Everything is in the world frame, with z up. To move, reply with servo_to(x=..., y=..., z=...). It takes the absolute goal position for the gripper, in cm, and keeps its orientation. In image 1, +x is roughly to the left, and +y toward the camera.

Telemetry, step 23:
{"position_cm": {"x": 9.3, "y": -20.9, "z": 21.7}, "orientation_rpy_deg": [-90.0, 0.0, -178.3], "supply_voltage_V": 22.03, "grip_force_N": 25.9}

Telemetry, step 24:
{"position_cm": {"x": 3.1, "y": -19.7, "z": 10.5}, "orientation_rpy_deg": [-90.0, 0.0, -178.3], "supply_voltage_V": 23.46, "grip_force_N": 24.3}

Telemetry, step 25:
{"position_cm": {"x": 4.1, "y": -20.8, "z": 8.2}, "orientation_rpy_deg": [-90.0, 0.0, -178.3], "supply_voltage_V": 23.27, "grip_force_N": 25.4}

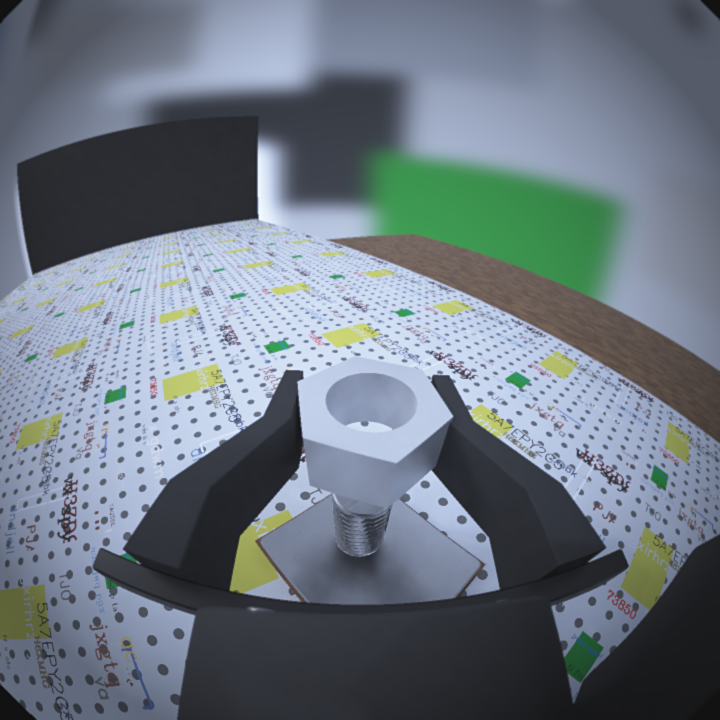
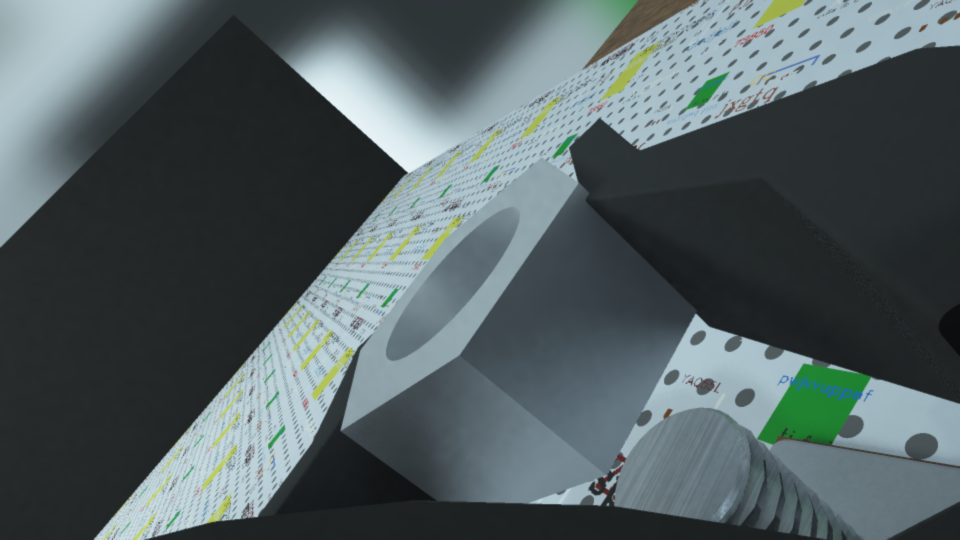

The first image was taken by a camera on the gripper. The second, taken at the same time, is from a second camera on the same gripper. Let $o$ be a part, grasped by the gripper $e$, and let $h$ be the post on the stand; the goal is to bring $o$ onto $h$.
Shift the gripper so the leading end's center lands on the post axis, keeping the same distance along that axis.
servo_to(x=4.1, y=-20.8, z=8.2)

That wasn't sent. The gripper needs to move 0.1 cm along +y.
servo_to(x=4.1, y=-20.7, z=8.2)

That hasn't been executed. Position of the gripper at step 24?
{"x": 3.1, "y": -19.7, "z": 10.5}
